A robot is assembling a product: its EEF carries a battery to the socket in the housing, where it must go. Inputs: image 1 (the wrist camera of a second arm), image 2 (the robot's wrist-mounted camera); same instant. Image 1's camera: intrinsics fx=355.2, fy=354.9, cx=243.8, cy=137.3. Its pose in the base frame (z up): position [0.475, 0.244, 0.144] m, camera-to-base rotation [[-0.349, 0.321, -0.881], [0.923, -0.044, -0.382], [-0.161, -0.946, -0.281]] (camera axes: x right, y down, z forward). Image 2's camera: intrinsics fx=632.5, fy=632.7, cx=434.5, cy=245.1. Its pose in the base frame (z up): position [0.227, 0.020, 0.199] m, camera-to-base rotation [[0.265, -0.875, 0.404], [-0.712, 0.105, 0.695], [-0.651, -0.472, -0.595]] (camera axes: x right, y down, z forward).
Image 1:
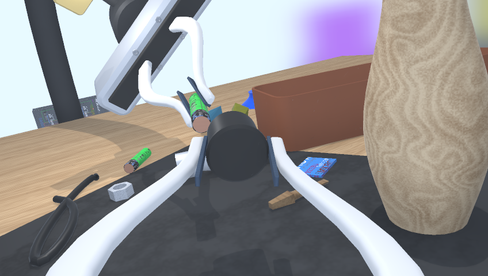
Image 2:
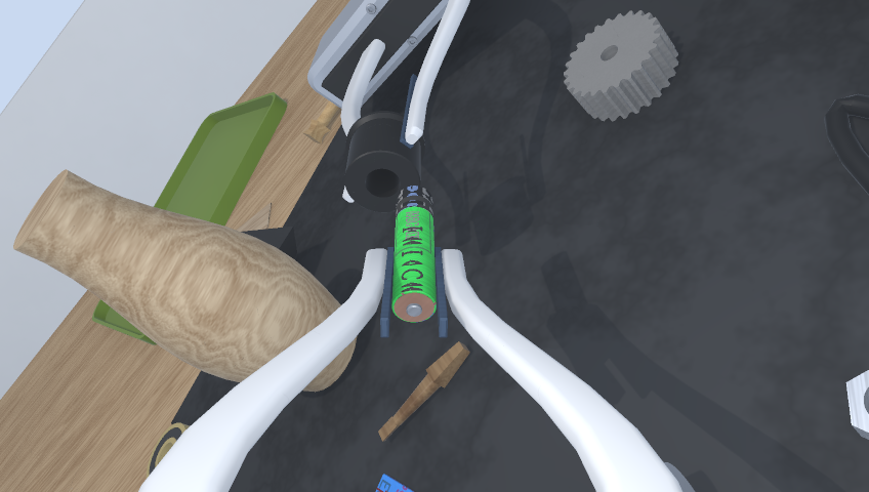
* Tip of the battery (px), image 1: [201, 124]
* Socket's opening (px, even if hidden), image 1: [232, 134]
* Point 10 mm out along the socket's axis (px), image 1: [229, 127]
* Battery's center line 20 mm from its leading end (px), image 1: [199, 112]
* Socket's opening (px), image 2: [382, 183]
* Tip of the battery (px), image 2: [414, 200]
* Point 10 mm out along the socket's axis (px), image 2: [381, 202]
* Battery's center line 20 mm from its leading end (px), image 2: [414, 243]
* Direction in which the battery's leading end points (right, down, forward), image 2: [-0.02, -0.63, 0.78]
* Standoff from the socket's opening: 21.7 mm
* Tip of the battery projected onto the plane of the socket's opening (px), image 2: [415, 158]
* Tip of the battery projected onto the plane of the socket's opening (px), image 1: [203, 140]

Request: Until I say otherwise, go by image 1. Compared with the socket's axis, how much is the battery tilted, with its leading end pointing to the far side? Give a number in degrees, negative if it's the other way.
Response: 1.1

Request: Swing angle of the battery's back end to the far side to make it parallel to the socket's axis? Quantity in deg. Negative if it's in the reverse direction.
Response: 1.1

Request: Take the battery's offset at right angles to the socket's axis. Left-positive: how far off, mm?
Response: 14.4 mm

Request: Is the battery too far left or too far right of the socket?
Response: left

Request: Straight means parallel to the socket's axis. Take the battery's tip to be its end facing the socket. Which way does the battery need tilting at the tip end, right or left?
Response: Left

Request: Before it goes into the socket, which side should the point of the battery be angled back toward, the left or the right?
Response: It should be angled back toward the left.

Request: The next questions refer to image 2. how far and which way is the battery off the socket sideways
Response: 10.0 mm right

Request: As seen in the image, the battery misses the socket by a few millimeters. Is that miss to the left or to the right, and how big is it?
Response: To the right, 10.0 mm
